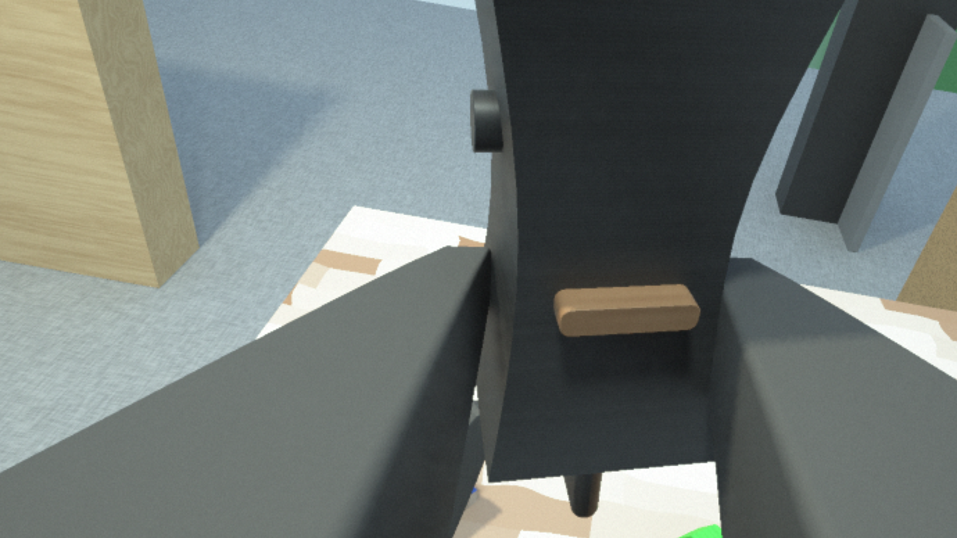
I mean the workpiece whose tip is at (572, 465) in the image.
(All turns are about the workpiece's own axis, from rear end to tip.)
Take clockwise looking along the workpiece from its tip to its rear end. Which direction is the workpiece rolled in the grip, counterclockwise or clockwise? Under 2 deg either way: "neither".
clockwise
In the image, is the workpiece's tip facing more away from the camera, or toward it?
away
